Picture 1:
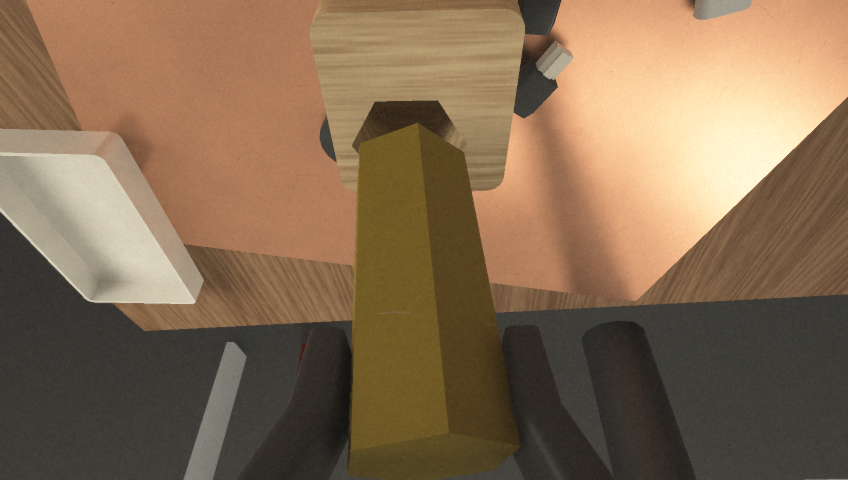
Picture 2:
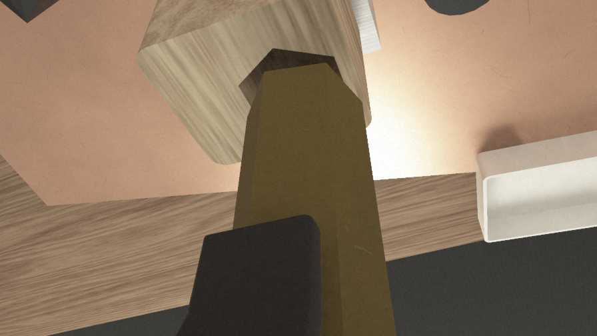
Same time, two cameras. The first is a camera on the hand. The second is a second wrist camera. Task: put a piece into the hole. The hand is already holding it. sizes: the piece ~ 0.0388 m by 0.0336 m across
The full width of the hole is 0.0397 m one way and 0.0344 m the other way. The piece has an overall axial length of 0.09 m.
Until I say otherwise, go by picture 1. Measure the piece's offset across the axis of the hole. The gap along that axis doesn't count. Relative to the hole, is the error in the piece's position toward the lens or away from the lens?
Away from the lens

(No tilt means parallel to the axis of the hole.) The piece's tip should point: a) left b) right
b

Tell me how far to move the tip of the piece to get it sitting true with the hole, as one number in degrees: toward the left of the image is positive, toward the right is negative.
-4°

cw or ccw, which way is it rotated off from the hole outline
ccw
